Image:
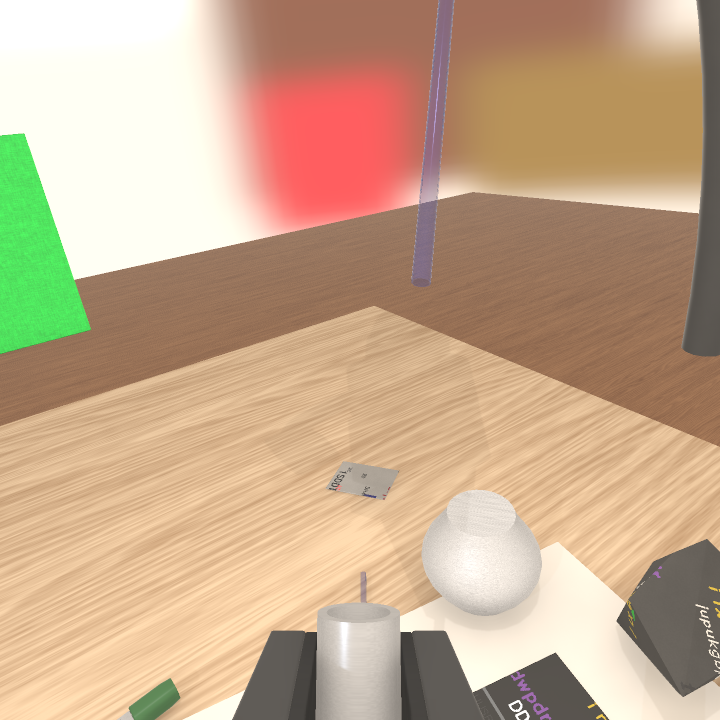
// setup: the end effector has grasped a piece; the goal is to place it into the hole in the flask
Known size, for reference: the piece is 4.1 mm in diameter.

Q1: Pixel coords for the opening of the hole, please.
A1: (358, 611)
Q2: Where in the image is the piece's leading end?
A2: (420, 282)
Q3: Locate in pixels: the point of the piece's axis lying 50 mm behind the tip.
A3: (437, 96)
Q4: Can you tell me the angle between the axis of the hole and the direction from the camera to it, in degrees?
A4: 77°
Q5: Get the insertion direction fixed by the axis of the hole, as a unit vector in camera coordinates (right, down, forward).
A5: [0.00, 0.97, -0.22]
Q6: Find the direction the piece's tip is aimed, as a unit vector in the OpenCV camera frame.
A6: [-0.12, 0.94, -0.32]
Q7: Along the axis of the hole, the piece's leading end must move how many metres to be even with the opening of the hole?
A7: 0.0630 m
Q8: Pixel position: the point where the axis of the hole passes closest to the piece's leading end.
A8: (358, 274)
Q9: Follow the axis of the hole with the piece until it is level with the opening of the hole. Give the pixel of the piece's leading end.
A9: (429, 606)
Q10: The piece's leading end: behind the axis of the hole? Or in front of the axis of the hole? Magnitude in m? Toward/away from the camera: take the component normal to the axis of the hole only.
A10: behind, 0.0051 m
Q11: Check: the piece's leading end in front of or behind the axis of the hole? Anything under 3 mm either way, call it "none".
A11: behind
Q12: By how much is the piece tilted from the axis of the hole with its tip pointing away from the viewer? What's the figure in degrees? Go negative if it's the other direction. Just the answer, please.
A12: -6
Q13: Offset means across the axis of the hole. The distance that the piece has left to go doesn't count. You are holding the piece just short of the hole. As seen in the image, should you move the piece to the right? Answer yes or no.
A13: No
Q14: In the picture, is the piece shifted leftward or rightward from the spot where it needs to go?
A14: It's shifted rightward.
